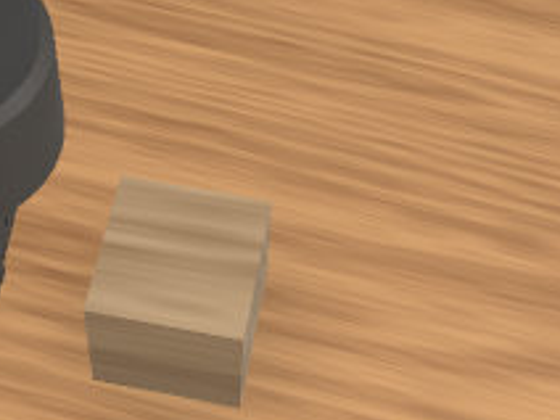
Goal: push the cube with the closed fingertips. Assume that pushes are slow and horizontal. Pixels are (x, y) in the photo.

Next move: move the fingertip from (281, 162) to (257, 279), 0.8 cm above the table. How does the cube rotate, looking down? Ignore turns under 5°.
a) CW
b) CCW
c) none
a
